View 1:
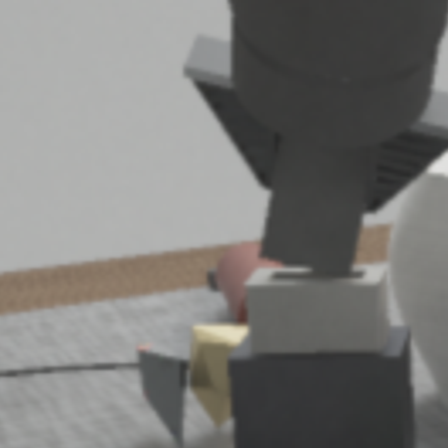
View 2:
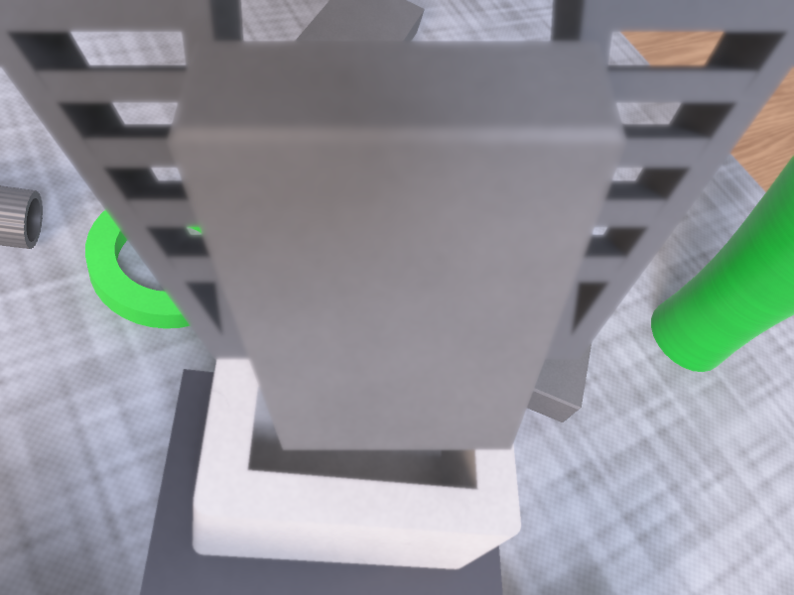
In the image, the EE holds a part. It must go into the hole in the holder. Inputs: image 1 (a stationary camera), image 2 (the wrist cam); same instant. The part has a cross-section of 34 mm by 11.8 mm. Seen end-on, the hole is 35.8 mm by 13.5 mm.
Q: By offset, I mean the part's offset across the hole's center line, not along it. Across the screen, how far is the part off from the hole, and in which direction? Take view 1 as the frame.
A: 3.9 mm to the left
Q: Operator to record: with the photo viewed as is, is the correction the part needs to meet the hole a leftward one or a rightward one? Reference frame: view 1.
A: Rightward
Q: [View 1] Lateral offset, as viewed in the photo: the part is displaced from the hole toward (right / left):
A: Left
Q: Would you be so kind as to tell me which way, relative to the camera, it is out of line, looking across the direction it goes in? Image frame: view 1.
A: Toward the camera
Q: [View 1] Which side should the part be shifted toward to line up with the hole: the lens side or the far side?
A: the far side
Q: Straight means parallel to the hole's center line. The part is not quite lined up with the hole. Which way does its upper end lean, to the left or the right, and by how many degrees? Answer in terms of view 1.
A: To the right, 14°
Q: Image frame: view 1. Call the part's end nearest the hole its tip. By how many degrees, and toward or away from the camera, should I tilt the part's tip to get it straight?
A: 4 degrees, toward the camera.
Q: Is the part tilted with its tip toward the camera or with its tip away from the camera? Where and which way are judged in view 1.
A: It's tilted 4° with its tip away from the camera.
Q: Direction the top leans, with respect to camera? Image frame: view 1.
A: Toward the camera.
